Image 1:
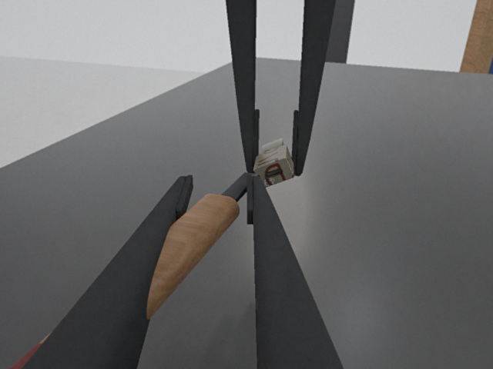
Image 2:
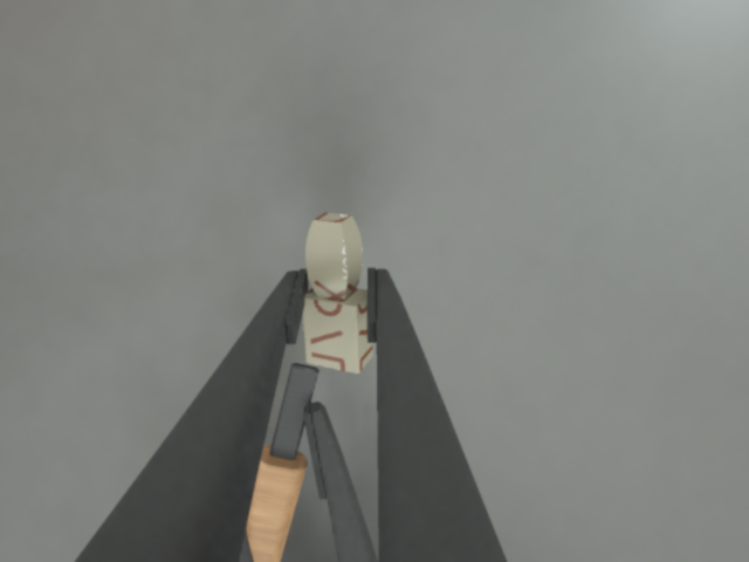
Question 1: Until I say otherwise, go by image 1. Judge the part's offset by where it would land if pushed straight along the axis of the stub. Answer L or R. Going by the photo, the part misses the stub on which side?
R
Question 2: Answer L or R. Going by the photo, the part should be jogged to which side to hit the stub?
L
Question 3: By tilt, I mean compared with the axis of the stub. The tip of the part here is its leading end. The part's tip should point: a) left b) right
a
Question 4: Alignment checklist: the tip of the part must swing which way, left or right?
left
